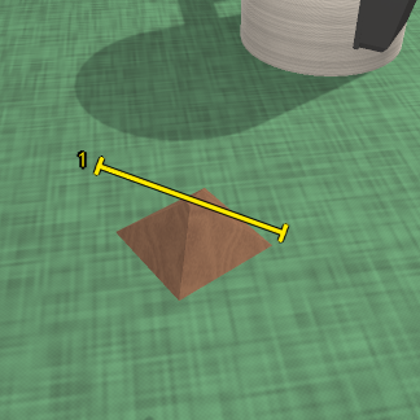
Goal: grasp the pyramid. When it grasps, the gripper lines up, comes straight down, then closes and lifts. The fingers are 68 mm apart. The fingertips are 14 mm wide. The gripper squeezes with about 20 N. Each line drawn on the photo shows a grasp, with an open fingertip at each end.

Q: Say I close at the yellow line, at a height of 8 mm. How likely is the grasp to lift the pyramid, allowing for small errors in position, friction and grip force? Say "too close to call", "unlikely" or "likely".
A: unlikely
